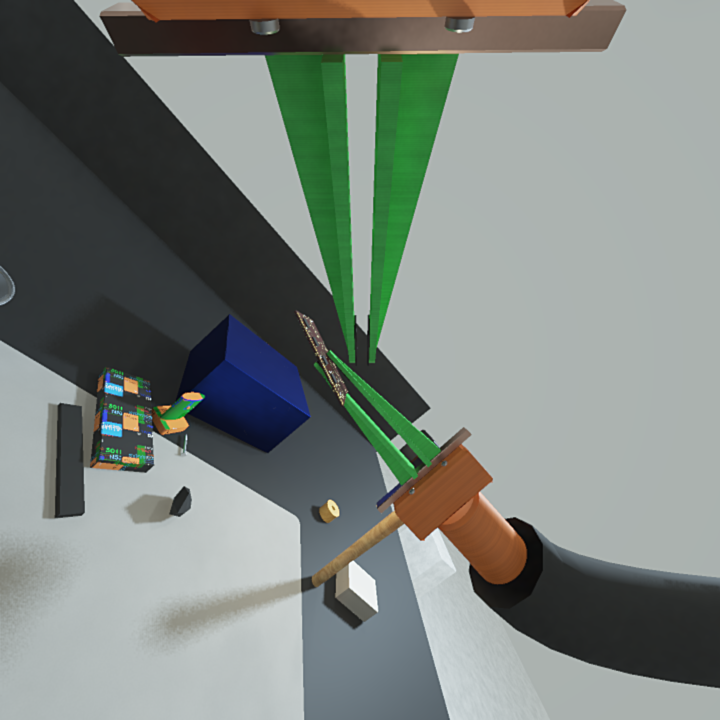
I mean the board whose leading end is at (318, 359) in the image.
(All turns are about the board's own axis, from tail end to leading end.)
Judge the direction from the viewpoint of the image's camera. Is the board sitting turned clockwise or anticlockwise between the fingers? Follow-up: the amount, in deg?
15° clockwise
